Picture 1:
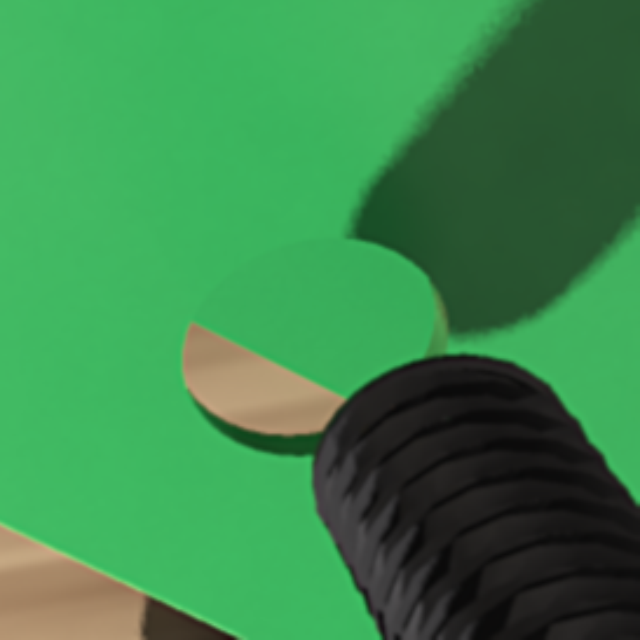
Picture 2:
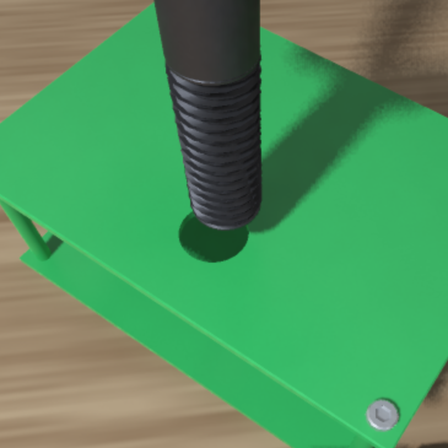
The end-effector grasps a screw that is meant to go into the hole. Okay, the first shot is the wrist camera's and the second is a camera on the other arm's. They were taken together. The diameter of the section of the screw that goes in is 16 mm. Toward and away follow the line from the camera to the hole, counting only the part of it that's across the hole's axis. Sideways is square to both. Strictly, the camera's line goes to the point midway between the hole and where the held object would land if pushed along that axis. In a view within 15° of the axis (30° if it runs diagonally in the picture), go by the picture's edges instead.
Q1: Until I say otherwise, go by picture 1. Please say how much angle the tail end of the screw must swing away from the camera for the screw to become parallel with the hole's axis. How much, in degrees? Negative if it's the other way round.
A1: 1
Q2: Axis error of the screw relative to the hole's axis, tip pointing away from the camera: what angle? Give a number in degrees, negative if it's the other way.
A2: 1
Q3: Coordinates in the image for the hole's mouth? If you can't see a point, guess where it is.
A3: (315, 349)
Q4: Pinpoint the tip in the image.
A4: (440, 458)
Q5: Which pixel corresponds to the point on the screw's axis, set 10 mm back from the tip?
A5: (510, 575)
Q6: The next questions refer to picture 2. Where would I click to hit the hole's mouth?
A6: (213, 232)
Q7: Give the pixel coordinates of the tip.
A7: (226, 203)
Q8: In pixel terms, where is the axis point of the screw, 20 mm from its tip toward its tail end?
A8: (220, 133)
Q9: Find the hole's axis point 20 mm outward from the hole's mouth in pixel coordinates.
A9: (206, 175)
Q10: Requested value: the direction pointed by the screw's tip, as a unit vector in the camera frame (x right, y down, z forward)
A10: [-0.02, 0.45, 0.89]
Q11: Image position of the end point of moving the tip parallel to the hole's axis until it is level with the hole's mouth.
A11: (229, 233)
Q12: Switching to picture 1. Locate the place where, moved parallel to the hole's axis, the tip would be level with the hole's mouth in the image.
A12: (373, 346)
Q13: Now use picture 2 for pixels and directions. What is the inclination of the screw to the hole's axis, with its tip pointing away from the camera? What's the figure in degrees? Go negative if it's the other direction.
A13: -1
